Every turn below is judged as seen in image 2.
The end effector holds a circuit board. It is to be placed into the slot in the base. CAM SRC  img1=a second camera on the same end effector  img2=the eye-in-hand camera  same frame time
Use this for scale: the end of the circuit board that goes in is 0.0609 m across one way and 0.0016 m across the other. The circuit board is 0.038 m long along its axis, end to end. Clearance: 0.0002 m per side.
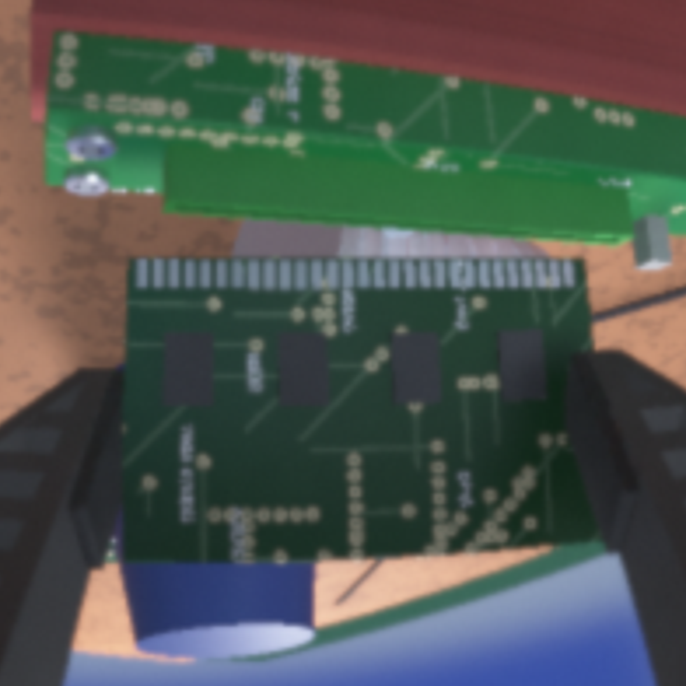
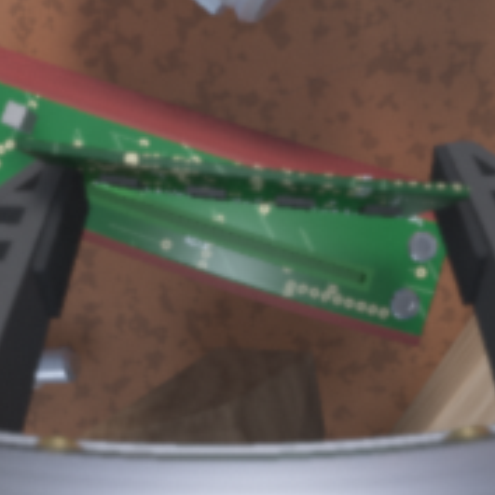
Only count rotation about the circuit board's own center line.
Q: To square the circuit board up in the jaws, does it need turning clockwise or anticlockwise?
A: anticlockwise
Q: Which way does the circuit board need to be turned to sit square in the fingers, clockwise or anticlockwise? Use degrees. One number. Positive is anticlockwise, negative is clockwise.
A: +8.3
